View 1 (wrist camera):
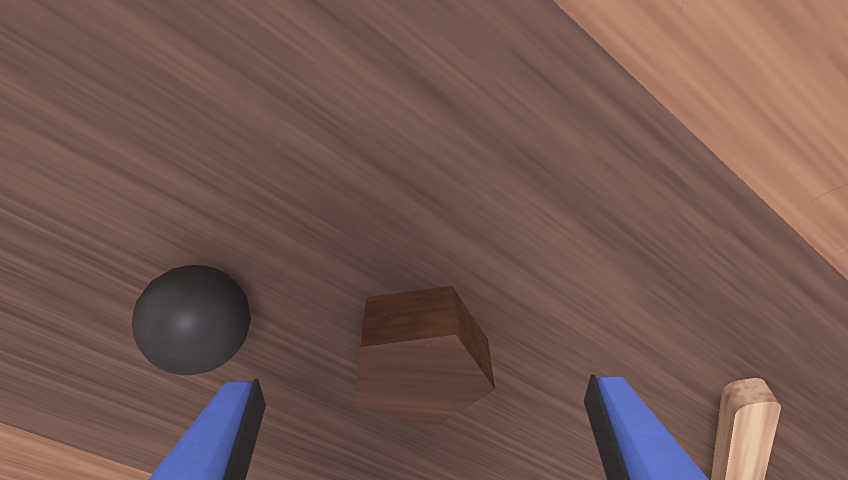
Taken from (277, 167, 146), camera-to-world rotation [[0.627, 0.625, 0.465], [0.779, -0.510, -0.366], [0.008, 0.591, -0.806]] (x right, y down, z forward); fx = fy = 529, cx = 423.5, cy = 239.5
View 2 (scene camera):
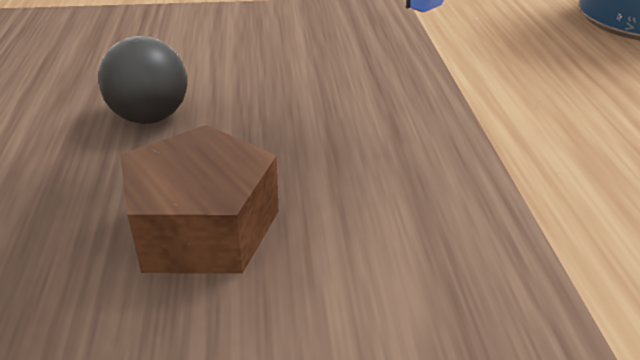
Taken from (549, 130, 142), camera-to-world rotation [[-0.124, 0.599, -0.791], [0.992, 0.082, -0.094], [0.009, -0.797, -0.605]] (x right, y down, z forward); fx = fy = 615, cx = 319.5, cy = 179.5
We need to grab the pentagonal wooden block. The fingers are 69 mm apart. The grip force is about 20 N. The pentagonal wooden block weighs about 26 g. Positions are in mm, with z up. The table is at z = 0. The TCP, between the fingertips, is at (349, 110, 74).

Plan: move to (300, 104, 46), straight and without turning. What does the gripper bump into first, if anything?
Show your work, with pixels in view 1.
Path of the gripper's tip: (424, 389) to (263, 182)
Height above the table: 74 mm to 46 mm
Nothing is in the way.
Answer: Nothing

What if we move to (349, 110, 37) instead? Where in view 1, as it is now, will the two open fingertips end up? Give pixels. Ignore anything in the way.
(295, 278) and (551, 275)
